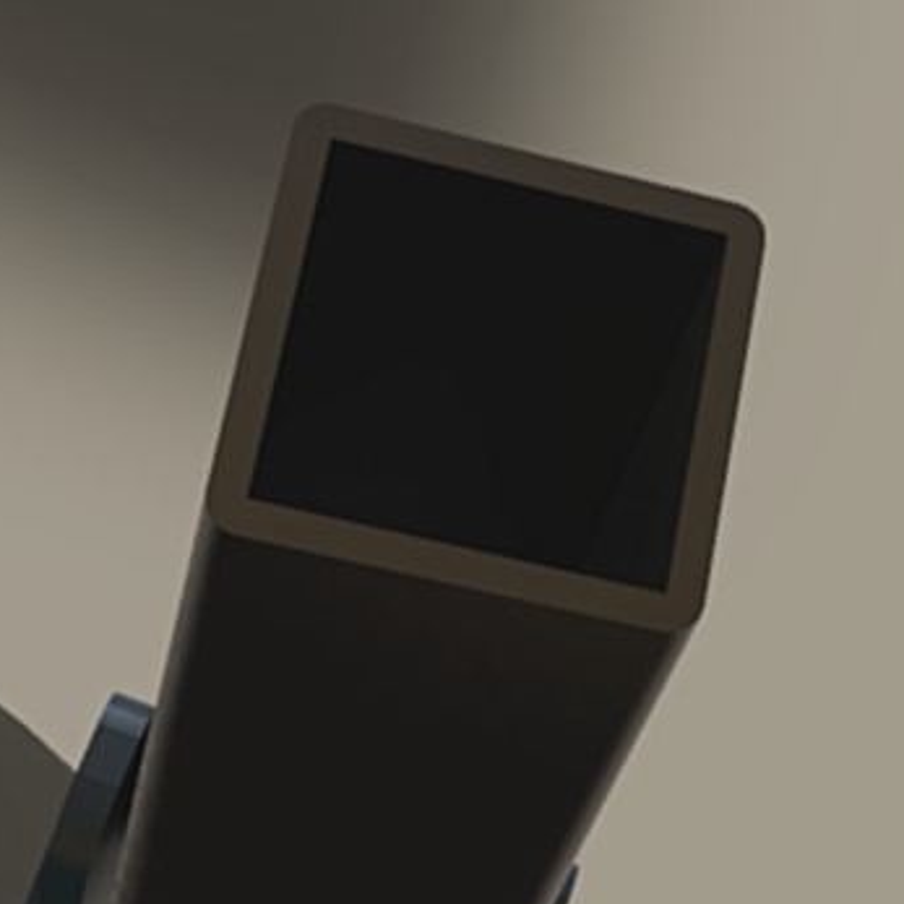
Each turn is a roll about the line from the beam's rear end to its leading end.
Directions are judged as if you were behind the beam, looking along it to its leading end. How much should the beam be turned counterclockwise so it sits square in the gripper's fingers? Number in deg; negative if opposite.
9.0
